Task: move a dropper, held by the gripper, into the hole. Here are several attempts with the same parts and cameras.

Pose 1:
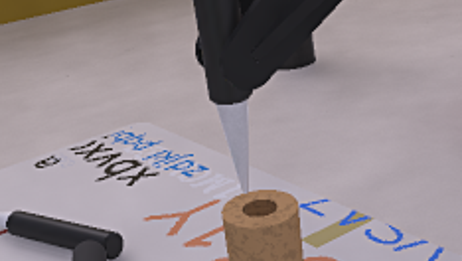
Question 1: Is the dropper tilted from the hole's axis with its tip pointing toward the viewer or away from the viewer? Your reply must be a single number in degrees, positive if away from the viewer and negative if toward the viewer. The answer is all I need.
-5
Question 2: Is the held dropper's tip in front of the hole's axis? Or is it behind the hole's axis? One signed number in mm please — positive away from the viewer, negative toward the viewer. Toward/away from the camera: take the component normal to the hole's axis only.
-2
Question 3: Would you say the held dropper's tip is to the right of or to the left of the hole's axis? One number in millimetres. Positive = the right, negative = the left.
-3

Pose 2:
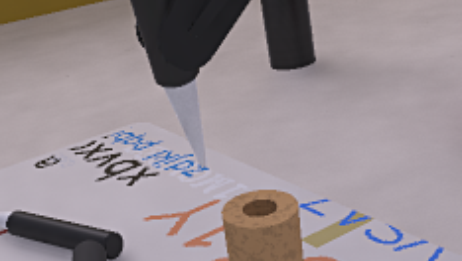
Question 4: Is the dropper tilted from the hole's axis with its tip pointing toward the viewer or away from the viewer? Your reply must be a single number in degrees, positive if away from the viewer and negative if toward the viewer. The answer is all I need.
6
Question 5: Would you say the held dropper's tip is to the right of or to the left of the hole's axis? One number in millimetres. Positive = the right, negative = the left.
-13

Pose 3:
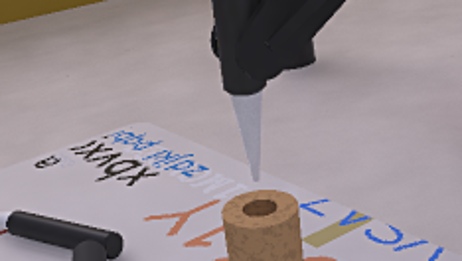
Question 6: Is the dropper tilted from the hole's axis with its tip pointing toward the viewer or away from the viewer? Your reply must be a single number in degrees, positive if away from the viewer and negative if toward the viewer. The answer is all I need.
0
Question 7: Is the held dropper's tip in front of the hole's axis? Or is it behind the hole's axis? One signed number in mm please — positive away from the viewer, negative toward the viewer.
0
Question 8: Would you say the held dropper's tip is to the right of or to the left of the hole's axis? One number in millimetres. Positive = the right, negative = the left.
0

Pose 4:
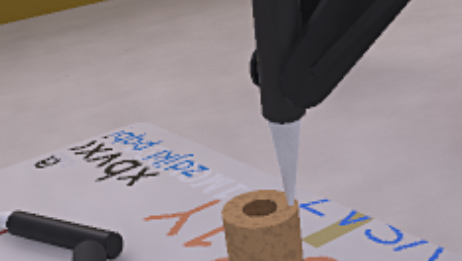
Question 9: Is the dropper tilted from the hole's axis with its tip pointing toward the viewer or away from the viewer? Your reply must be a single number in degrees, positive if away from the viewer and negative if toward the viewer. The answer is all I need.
3
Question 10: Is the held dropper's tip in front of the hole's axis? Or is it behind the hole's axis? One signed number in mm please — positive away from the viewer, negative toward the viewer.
-4
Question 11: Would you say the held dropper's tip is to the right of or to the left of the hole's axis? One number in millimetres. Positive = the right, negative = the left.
8

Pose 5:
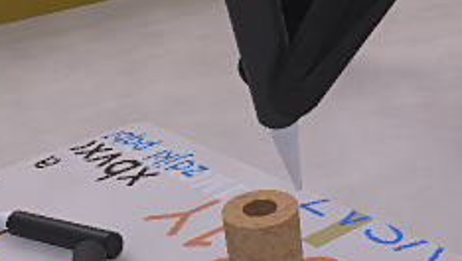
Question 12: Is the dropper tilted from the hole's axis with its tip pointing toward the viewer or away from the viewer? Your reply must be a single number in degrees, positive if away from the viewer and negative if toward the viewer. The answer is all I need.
19
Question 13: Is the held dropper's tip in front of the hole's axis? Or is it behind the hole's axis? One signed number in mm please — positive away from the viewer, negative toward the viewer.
-5
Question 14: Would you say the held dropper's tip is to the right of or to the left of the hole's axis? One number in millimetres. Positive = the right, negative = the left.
11

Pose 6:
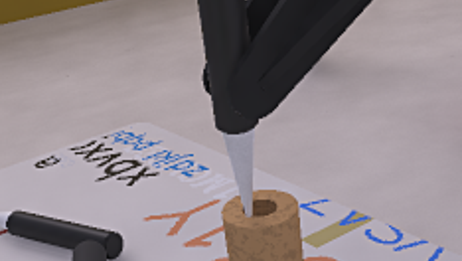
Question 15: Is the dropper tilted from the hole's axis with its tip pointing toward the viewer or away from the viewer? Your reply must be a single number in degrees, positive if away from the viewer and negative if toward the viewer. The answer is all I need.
0
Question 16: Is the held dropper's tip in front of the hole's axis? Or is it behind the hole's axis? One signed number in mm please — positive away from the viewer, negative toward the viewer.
-4
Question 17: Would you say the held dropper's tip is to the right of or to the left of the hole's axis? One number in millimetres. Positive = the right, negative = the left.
-3

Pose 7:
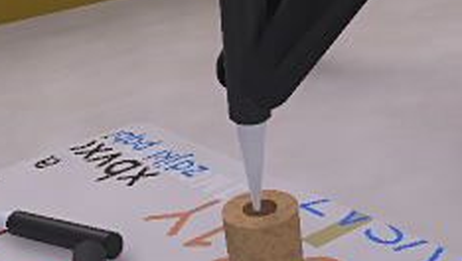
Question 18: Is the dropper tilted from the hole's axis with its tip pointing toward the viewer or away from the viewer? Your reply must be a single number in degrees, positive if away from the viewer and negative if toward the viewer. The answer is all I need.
-3
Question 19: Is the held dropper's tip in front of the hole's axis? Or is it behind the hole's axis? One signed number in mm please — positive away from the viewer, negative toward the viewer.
-1
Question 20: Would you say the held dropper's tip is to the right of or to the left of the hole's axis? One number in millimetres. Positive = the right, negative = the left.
-1

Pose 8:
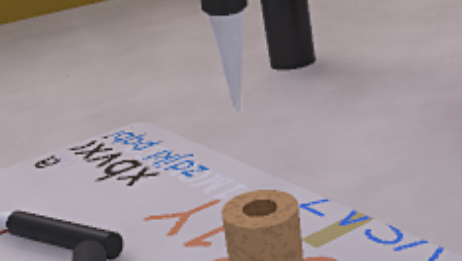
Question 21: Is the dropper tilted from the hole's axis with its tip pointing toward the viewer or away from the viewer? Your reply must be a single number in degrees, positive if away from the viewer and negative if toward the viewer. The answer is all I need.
0
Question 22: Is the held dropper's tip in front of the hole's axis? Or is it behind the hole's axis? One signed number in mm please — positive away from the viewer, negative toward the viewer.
-1
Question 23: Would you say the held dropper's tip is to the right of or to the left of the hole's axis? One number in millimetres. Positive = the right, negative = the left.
-3
